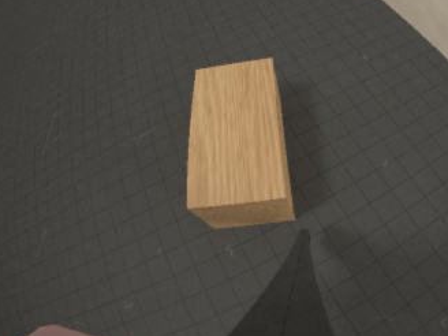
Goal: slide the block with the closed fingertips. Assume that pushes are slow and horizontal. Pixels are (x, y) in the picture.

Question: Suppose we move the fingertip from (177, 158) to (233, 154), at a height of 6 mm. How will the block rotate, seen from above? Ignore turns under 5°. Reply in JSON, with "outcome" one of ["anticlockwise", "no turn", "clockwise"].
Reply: {"outcome": "no turn"}
